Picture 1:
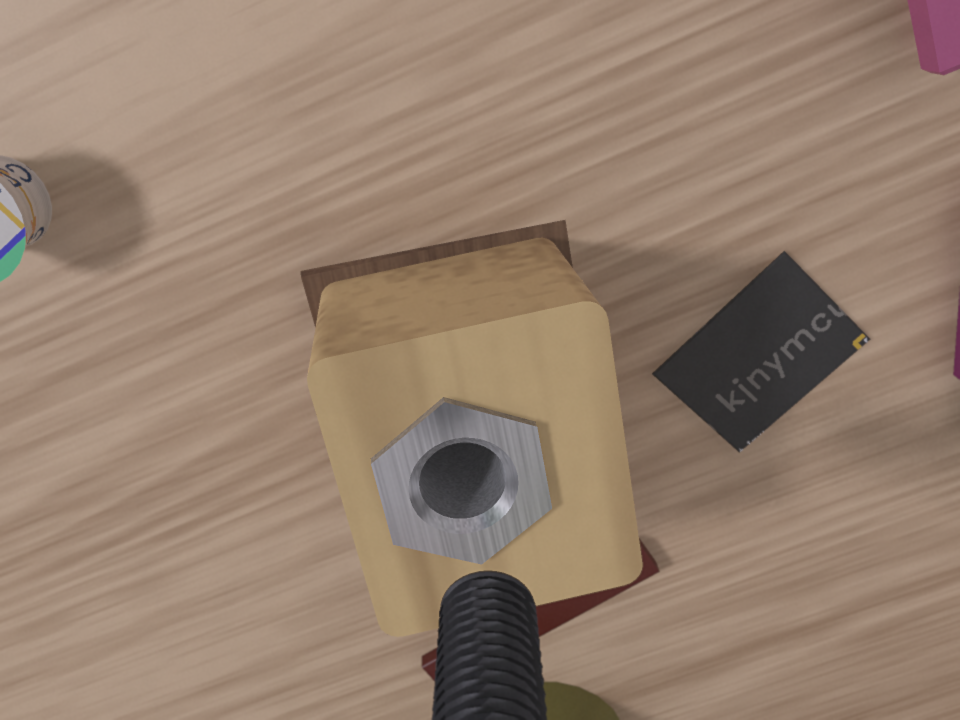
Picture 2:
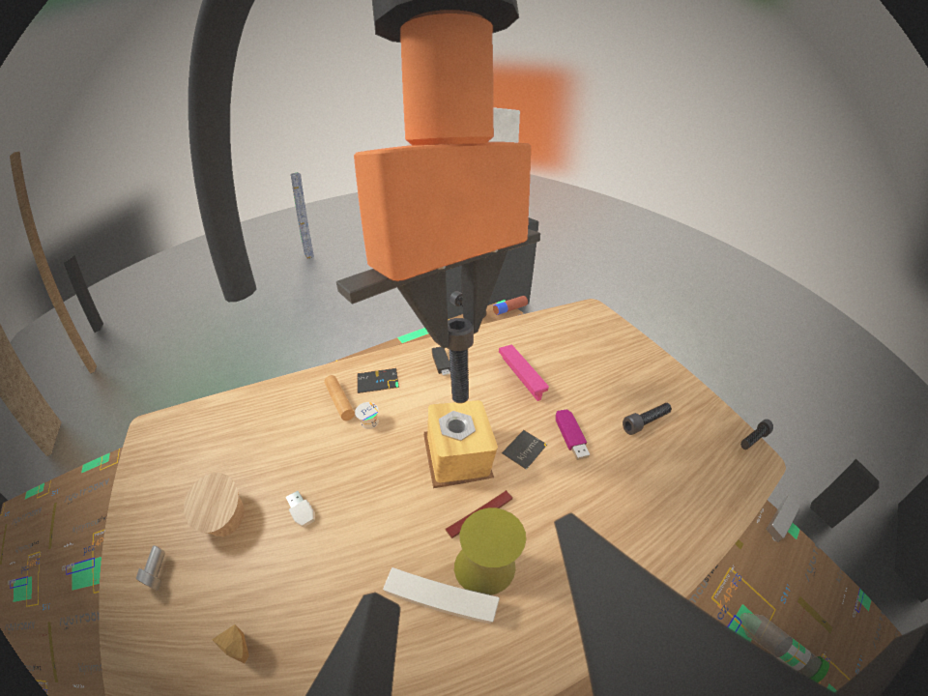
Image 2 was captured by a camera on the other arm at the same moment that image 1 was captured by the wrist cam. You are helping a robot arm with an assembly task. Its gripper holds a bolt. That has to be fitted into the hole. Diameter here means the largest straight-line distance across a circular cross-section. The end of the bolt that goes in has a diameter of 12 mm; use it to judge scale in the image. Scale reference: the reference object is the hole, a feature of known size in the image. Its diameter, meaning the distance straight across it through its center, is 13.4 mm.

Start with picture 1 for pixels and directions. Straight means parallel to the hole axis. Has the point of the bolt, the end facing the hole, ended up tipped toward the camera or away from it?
Away from it
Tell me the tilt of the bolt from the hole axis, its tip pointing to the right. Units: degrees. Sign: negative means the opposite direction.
6
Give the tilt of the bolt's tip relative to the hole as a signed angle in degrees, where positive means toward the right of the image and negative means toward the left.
+6°
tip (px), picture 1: [487, 609]
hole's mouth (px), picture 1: [463, 486]
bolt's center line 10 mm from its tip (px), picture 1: [488, 666]
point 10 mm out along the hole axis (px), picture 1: [470, 523]
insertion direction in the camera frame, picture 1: [-0.11, -0.38, 0.92]
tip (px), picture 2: [460, 397]
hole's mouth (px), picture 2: [456, 424]
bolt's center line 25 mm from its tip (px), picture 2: [459, 370]
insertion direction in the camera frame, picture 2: [-0.10, 0.80, 0.60]
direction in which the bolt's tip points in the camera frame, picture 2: [0.02, 0.81, 0.59]
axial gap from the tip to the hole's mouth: 29 mm
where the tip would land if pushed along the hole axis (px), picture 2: [457, 424]
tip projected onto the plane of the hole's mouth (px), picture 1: [464, 487]
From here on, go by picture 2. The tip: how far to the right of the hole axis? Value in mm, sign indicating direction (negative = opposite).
0
